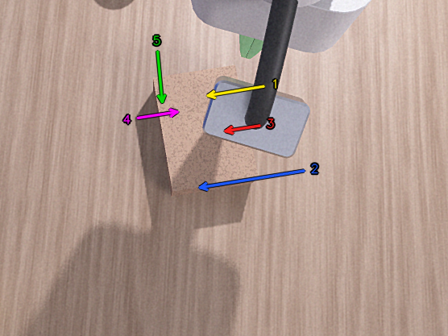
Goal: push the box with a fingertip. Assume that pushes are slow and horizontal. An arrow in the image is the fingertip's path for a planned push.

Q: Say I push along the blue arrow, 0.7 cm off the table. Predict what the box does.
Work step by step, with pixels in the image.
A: The push goes from (303, 170) to (200, 187).
In the image, it goes mostly left.
The center of mass is at (202, 131).
The push's line passes below the center of mass.
Pushing left, below the center of mass, turns it clockwise.
Answer: It slides, and turns clockwise by about 40° (seen from above).
